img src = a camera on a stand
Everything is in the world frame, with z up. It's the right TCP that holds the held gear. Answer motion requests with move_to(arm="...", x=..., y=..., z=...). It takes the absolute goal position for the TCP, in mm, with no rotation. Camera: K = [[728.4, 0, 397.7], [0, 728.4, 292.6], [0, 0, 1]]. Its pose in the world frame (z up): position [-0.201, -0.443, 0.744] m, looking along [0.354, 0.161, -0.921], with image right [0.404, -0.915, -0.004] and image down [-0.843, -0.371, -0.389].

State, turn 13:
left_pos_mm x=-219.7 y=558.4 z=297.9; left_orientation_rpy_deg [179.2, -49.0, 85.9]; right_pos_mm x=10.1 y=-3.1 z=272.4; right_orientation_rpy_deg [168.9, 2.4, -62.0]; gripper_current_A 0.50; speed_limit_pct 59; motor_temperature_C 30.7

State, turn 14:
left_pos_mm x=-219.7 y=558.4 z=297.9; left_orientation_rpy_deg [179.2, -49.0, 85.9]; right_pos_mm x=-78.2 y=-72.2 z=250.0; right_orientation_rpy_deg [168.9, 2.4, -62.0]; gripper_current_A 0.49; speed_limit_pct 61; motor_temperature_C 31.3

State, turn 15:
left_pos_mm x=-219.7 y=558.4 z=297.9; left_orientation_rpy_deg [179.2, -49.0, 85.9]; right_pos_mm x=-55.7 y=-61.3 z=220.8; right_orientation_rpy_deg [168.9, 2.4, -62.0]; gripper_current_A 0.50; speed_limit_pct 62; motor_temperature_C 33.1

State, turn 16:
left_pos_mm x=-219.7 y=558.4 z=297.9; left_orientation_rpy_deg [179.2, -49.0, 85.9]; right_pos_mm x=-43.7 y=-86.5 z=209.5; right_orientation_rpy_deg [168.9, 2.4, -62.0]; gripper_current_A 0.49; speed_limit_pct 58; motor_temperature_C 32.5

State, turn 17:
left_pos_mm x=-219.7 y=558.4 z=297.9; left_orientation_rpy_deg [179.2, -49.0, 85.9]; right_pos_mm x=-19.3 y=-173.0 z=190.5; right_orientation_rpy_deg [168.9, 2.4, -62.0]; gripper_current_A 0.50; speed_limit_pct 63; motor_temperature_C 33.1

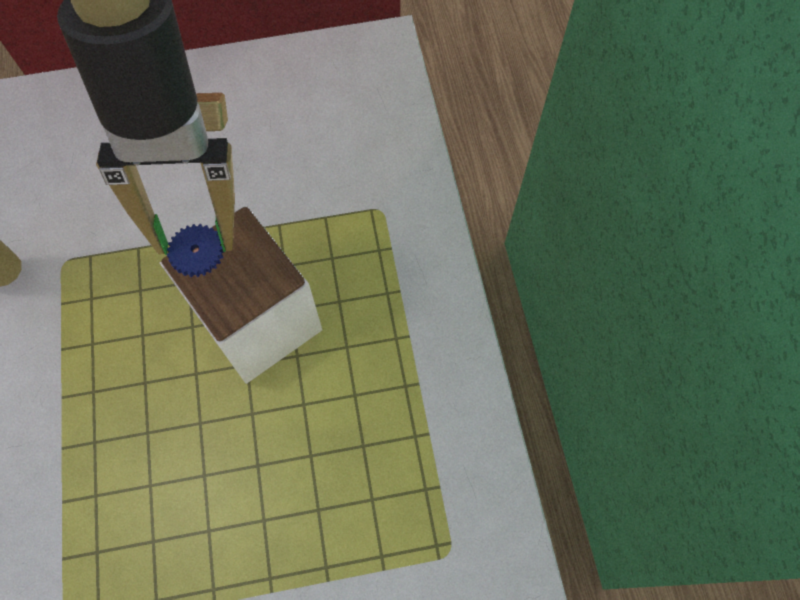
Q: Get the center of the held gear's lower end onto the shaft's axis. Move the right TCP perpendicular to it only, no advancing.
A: move_to(arm="right", x=-10.5, y=-159.7, z=190.5)
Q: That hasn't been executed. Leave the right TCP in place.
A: move_to(arm="right", x=-19.3, y=-173.0, z=190.5)
